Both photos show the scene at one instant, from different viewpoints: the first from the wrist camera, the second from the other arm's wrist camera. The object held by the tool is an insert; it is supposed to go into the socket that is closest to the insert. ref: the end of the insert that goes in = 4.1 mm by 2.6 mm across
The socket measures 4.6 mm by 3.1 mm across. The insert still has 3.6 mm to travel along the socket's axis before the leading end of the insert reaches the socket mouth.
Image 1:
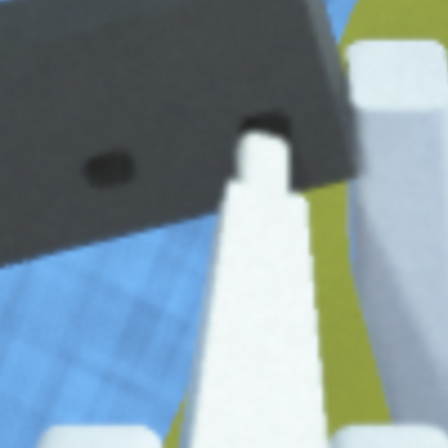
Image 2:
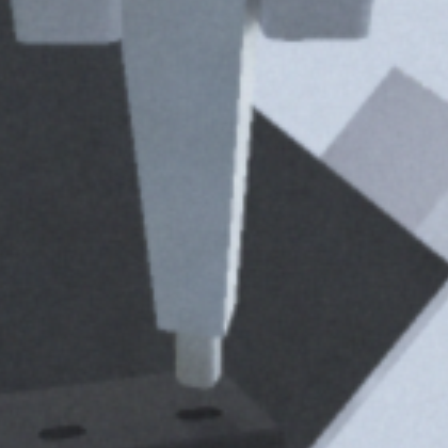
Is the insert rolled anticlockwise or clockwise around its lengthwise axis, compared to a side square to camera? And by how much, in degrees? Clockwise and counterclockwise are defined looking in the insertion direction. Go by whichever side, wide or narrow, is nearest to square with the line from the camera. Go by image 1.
Clockwise, 13 degrees

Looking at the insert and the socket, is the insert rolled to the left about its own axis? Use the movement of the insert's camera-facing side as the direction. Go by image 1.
No

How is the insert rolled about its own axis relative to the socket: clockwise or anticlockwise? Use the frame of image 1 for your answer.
Clockwise

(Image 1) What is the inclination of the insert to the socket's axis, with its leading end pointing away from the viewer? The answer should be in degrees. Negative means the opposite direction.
-21

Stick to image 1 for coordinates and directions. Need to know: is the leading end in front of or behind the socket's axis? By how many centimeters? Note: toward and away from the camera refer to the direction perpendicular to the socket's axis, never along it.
0.0 cm

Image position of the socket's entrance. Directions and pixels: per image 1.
(264, 131)

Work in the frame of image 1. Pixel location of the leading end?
(262, 146)

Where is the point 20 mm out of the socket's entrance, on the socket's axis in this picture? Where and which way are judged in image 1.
(258, 218)

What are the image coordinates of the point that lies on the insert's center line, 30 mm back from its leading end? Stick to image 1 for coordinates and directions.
(250, 414)

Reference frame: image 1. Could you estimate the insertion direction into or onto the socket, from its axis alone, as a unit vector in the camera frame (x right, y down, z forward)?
[0.03, -0.29, 0.96]

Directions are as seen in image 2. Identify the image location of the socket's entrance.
(199, 413)

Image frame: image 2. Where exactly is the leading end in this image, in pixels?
(197, 379)

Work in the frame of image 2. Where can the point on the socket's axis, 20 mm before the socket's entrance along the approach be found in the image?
(193, 215)

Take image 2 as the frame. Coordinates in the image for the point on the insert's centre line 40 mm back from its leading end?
(191, 26)

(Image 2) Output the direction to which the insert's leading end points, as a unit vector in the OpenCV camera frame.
[0.05, 0.83, 0.56]

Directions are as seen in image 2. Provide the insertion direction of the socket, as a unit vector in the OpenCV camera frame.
[0.04, 0.97, 0.22]

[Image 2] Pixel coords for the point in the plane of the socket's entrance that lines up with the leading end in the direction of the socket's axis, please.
(198, 414)

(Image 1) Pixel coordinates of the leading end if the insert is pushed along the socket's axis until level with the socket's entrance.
(263, 132)

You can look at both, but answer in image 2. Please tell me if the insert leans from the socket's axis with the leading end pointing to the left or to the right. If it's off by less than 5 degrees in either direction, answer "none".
none
